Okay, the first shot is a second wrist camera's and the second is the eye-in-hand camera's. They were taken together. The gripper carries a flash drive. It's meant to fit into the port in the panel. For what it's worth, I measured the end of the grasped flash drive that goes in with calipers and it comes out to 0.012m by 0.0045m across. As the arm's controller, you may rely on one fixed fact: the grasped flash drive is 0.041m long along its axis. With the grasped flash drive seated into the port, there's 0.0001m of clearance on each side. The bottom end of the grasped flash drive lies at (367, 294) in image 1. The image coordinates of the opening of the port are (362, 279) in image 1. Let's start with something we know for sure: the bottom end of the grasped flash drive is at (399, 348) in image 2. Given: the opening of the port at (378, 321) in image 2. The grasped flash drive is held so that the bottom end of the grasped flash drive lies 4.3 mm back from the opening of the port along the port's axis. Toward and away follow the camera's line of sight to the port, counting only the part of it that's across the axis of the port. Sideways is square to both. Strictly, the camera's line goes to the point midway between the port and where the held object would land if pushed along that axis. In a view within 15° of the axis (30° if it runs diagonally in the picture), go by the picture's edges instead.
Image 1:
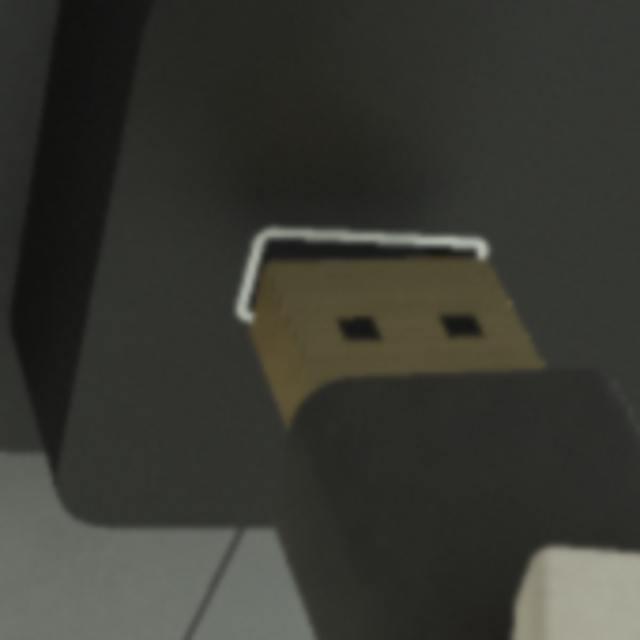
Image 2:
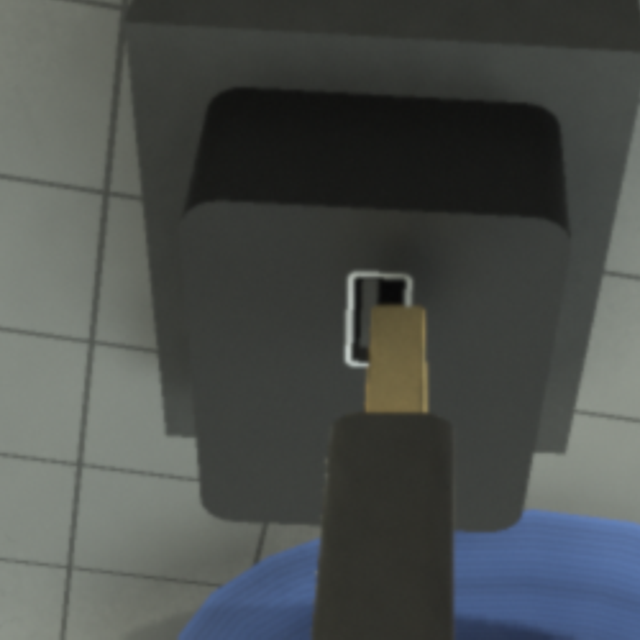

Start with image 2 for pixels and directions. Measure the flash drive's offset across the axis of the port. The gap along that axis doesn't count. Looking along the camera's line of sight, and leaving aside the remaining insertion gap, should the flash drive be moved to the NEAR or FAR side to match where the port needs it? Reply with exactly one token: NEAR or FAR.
FAR
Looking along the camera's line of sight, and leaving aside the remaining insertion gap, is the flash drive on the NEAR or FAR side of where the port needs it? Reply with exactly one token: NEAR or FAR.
NEAR
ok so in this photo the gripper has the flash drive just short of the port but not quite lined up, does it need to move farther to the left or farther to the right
farther to the left
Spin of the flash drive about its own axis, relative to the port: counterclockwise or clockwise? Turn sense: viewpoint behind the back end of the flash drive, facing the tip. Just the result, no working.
Counterclockwise
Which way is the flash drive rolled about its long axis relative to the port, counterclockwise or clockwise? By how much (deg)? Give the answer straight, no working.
Counterclockwise, 4.3°
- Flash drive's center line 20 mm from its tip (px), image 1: (493, 567)
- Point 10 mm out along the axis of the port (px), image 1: (418, 400)
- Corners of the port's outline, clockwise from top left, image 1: (264, 235), (480, 246), (453, 320), (243, 313)
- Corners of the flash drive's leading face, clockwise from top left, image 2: (371, 303), (424, 303), (426, 390), (377, 390)
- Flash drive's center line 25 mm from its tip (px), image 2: (387, 625)
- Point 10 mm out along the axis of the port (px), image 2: (372, 414)
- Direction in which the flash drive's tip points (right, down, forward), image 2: [0.00, -0.60, 0.80]
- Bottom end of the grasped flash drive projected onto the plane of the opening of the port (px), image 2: (401, 310)
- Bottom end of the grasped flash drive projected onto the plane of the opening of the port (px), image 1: (344, 244)
